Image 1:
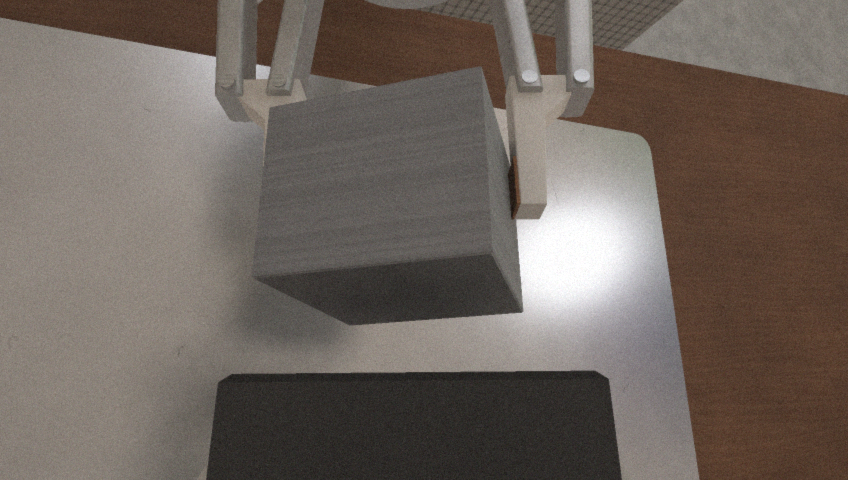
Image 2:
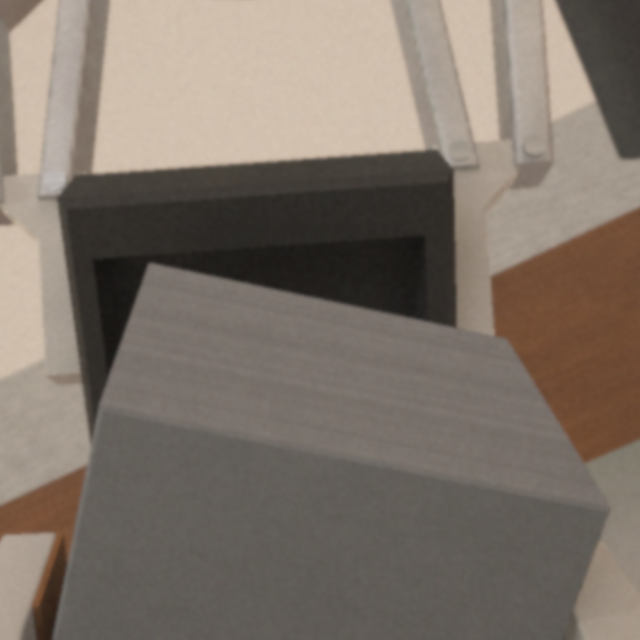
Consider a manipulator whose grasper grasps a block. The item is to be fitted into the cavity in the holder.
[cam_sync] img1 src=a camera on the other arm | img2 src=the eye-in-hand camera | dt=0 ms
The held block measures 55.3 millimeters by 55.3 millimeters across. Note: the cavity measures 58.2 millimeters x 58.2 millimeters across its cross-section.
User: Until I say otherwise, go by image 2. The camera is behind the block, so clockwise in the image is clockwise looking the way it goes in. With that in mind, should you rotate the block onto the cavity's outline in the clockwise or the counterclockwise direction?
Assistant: Rotate it in the counterclockwise direction.

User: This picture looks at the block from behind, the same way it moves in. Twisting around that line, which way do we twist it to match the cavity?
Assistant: Counterclockwise.

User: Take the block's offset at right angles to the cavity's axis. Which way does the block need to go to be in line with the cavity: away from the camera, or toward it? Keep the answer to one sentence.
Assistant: It needs to go away from the camera.

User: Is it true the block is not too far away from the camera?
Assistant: Yes

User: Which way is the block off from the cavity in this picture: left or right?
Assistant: right

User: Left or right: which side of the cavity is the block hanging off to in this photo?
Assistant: right

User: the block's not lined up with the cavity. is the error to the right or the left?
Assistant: to the right

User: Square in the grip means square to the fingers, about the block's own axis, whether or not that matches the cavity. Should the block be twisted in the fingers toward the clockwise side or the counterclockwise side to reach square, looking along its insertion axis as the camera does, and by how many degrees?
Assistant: the counterclockwise side, 16 degrees

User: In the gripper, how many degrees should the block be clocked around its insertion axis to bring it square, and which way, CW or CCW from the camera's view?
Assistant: 16° CCW

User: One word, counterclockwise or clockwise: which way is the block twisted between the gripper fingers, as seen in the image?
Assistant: clockwise
